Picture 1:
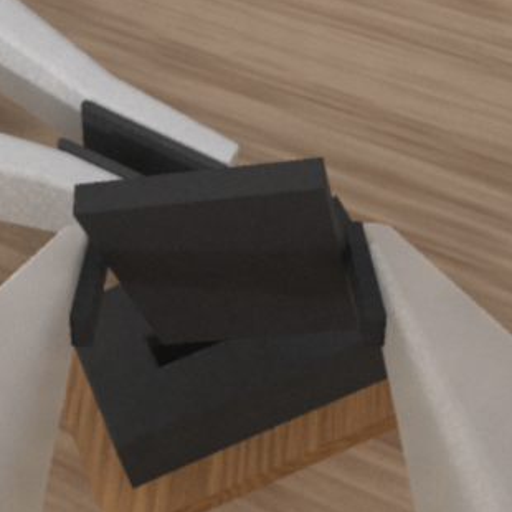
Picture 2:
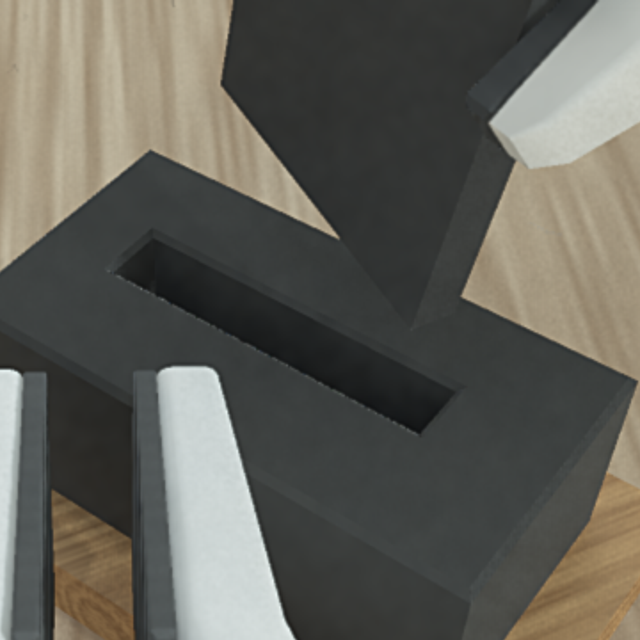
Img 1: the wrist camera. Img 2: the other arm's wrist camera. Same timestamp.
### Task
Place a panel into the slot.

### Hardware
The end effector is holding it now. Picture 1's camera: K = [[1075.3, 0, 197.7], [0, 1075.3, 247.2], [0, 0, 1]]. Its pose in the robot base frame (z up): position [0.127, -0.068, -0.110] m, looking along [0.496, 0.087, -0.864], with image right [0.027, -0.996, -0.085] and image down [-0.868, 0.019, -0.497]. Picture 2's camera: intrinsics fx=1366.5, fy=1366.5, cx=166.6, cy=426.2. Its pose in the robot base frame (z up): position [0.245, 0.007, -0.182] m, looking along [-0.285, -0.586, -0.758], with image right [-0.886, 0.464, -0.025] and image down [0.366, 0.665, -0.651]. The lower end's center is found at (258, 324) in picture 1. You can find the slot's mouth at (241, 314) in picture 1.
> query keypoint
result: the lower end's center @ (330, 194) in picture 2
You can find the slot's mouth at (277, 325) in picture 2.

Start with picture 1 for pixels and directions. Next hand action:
Tilt the panel's top 8° right and 2° farther from the camera, pivoting on its lower end. Turn it 24° counterclockwise, as seen from its top. Shift the panel 2.4 mm left and 6.5 mm farther from the camera. Then slide it straight in.
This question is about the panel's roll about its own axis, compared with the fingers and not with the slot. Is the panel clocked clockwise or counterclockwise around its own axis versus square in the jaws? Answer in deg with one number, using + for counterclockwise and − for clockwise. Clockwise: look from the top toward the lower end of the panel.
0
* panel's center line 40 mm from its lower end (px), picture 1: (198, 192)
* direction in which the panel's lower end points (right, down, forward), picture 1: [0.22, 0.44, 0.87]
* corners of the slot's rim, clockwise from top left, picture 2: (112, 268), (153, 233), (457, 387), (420, 430)
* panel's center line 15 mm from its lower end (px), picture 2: (369, 43)
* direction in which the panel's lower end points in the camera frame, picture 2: [-0.09, 0.57, 0.81]
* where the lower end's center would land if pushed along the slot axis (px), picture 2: (323, 277)
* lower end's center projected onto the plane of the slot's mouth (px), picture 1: (261, 350)
